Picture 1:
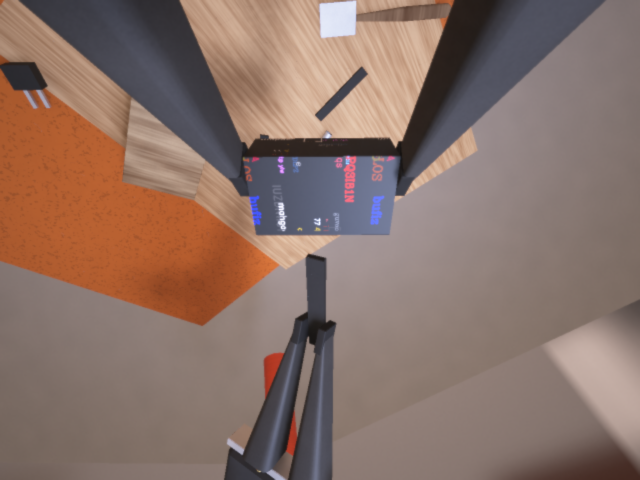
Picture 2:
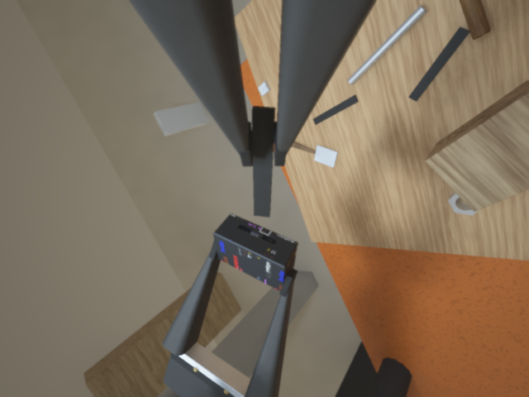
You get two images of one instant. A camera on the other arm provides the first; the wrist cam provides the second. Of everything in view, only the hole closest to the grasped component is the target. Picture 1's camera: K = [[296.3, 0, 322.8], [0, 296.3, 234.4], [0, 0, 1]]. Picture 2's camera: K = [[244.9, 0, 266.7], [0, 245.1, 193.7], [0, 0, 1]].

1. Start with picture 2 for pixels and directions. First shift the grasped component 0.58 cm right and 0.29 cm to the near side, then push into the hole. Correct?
Not yet. Roll the grasped component 21 degrees clockwise, as seen from its back end. Then make that move, and guide it straight in.

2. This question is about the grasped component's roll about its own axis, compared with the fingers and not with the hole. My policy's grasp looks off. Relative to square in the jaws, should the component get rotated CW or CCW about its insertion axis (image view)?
CCW

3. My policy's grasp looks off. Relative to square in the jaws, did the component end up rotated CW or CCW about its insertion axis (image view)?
CW
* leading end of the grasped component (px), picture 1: [315, 257]
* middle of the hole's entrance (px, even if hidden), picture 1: [302, 218]
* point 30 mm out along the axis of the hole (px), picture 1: [304, 262]
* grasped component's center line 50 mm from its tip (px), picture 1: [316, 315]
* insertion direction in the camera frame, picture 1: [-0.01, -0.82, -0.57]
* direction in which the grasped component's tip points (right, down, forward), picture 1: [0.00, -0.83, -0.56]
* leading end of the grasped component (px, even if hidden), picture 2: [262, 214]
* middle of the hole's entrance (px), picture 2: [269, 239]
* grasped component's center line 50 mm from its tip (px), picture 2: [262, 158]
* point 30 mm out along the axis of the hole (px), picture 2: [270, 214]
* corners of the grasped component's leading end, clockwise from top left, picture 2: [255, 212], [269, 213], [269, 217], [254, 215]
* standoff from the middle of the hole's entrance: 2.61 cm
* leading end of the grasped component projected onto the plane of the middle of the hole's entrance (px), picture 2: [262, 236]
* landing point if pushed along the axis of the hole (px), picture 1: [314, 218]
